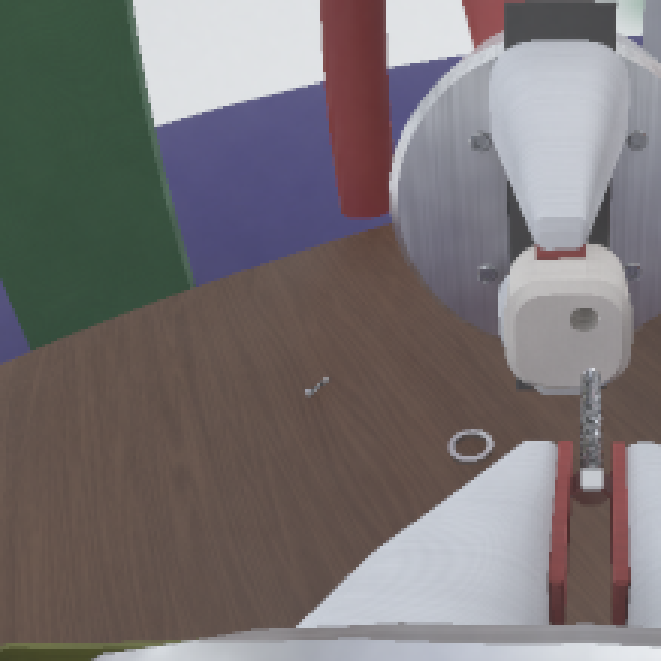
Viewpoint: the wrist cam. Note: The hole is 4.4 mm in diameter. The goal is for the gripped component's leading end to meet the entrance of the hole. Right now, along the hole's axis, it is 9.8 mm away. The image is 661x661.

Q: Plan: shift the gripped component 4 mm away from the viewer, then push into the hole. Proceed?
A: Not yet. That move goes the wrong way. Tilt the gripped component's rear end 3.9° to the right and 16.7° toward the viewer, pivoting on its tip. Shift the gripped component 4 mm toward the viewer. Then slide it straight in.
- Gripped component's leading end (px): [590, 375]
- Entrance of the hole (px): [584, 319]
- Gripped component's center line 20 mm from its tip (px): [591, 496]
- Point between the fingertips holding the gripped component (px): [591, 463]
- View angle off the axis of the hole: 28.9°
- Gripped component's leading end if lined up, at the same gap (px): [587, 352]
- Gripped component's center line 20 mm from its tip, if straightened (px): [599, 466]
